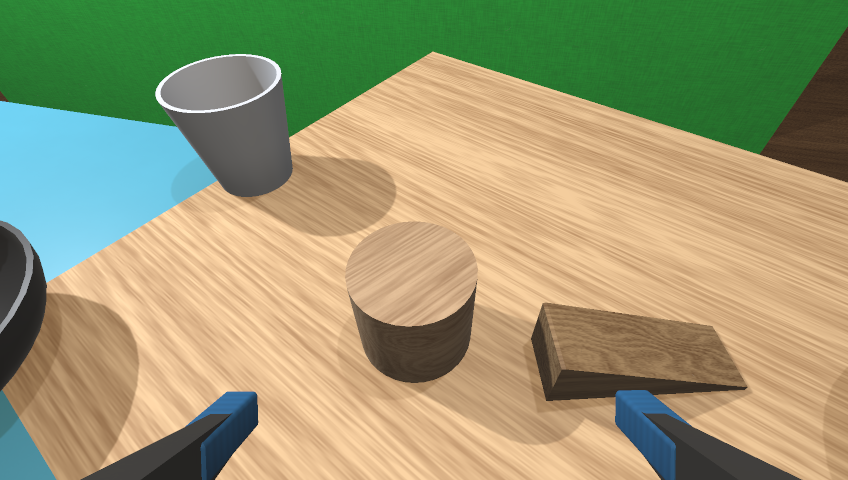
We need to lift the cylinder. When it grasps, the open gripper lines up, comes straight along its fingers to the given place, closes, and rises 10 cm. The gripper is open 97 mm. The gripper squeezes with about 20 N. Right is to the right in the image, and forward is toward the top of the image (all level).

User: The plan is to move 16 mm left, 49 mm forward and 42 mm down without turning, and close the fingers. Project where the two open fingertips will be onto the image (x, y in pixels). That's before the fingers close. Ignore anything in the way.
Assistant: (282, 329) and (509, 328)

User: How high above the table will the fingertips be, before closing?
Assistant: 51 mm

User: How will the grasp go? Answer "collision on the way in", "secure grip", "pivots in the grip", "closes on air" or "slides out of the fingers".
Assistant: slides out of the fingers
